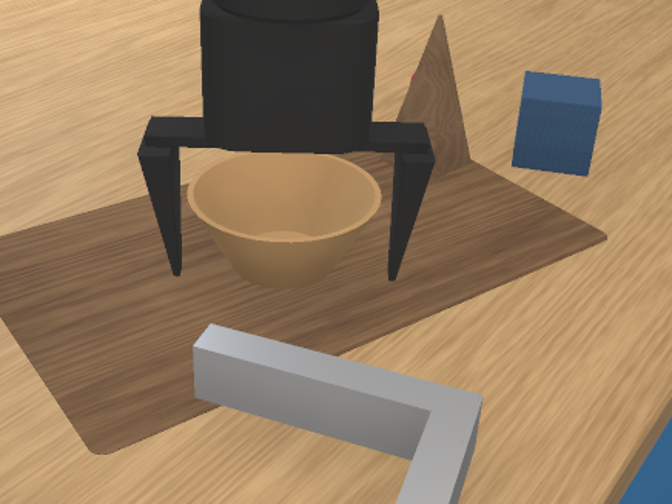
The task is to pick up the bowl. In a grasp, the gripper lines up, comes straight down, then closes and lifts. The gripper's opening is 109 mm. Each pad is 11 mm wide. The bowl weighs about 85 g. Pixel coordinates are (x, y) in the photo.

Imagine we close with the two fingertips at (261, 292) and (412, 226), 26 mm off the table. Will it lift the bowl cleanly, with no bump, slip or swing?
No
